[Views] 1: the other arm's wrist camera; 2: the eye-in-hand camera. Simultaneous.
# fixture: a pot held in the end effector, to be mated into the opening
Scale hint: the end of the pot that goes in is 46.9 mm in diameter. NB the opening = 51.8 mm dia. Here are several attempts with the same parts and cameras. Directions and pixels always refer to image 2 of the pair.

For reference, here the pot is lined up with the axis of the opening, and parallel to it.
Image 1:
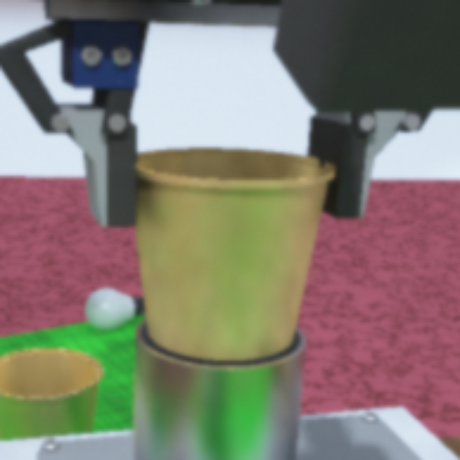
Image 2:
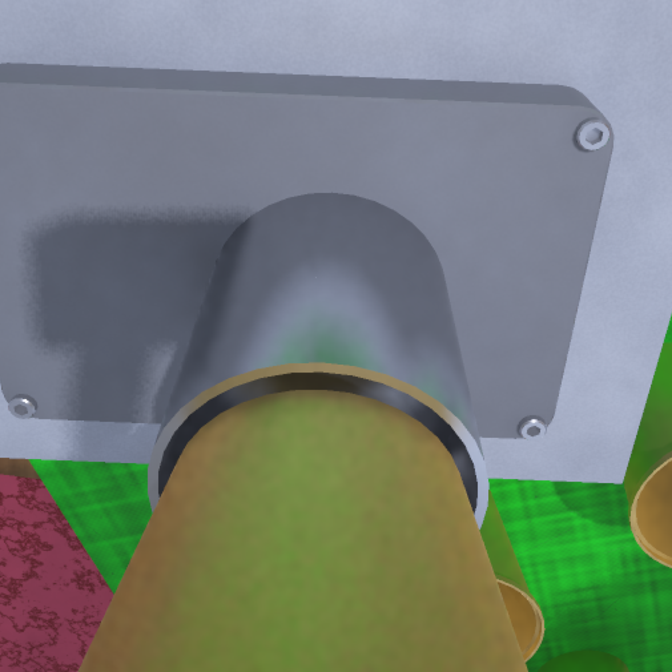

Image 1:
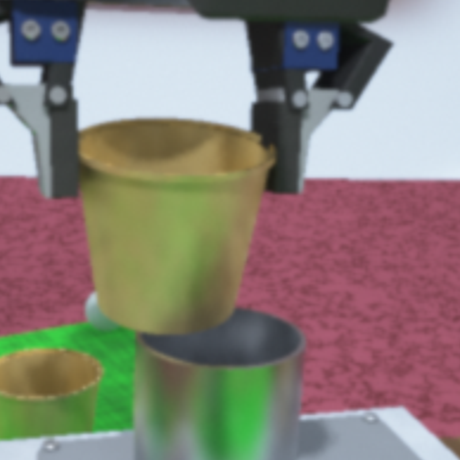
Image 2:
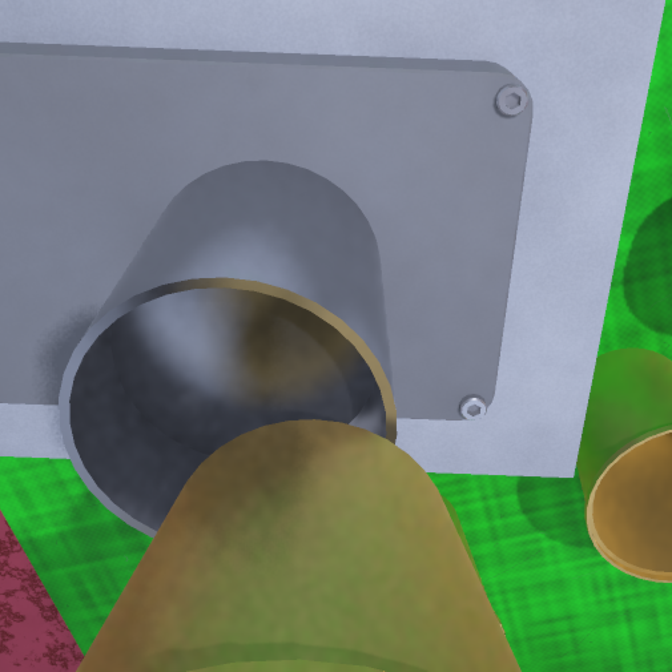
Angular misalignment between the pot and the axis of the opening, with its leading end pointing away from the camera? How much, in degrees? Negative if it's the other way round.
8
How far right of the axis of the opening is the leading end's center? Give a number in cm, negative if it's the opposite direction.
1.61
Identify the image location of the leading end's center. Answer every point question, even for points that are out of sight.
(310, 548)
